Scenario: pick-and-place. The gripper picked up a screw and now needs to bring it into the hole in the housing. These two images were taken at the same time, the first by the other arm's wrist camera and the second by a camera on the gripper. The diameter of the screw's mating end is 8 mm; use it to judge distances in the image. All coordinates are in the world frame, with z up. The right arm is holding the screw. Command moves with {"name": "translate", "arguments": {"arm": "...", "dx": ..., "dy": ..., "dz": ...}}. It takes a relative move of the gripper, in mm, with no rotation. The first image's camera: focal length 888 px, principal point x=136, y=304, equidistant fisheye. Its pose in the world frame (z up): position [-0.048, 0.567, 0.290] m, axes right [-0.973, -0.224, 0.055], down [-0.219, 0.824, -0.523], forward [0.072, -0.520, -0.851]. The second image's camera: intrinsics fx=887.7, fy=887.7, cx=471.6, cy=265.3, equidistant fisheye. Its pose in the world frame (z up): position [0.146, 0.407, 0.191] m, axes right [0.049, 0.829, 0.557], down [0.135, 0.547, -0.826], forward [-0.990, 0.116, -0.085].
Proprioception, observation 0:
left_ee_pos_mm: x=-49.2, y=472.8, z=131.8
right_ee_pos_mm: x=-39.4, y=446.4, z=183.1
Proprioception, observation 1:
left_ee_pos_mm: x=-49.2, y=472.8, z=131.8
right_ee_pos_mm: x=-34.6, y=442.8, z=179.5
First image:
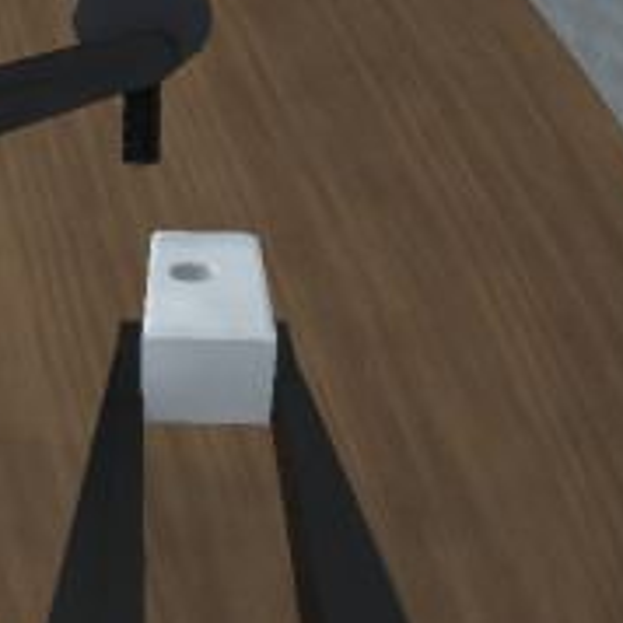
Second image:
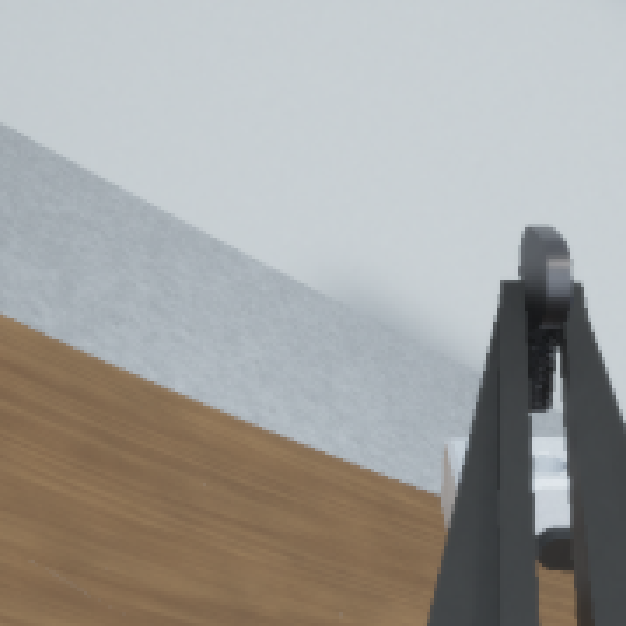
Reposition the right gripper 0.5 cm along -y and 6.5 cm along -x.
{"name": "translate", "arguments": {"arm": "right", "dx": -65.0, "dy": -5.0, "dz": 0.0}}
